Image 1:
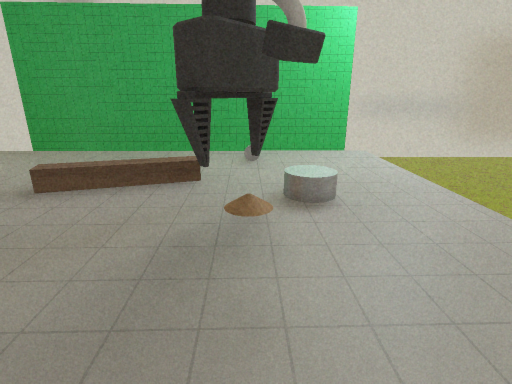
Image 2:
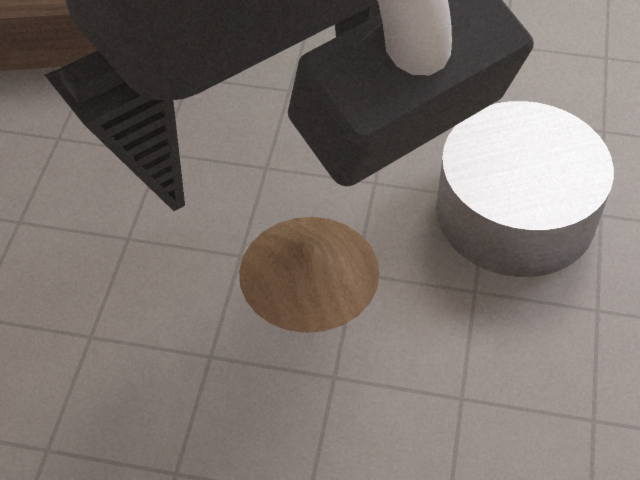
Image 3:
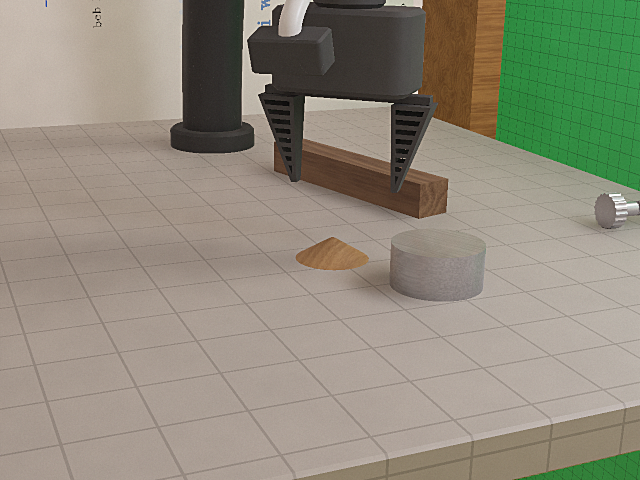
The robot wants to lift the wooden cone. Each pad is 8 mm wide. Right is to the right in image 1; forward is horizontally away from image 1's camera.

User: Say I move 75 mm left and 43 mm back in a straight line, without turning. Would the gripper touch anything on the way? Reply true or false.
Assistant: false
